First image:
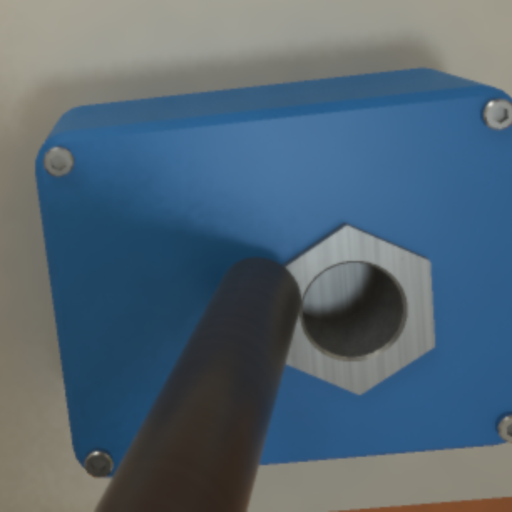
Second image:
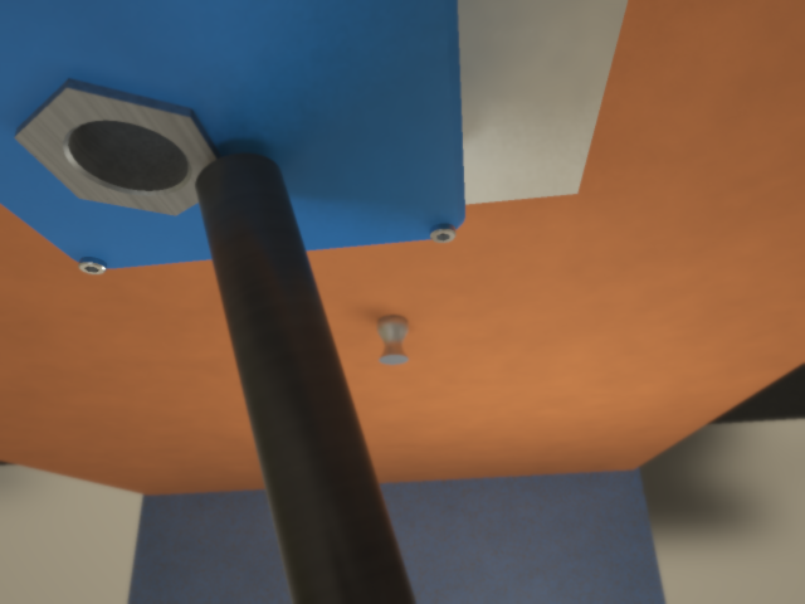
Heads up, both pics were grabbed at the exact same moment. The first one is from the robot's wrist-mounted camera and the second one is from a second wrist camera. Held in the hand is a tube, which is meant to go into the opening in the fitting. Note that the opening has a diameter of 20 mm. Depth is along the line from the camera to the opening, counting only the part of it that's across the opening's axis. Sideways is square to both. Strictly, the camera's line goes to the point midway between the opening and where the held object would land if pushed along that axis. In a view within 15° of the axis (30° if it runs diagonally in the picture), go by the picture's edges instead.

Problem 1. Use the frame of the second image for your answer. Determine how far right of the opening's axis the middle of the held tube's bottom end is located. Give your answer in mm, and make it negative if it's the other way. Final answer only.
19.2
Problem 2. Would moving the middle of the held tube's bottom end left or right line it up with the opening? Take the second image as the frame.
Left
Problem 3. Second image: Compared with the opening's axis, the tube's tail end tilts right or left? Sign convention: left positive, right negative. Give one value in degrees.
-15
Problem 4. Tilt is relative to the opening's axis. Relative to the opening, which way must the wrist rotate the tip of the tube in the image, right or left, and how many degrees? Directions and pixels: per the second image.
Right, 15 degrees
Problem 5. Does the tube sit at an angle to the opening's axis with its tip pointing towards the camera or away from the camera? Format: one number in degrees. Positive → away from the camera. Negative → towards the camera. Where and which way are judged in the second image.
7
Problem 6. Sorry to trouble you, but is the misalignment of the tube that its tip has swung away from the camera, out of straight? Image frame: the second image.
Yes
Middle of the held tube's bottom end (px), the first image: (259, 296)
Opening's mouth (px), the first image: (353, 311)
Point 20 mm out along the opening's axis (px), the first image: (383, 358)
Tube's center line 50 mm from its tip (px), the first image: (204, 433)
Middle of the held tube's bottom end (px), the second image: (239, 183)
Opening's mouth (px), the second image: (129, 161)
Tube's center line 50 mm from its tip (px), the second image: (309, 437)
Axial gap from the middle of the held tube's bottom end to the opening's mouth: 2.5 mm
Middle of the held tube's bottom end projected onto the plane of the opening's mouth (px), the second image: (240, 172)
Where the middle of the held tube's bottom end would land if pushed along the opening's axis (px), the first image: (258, 291)
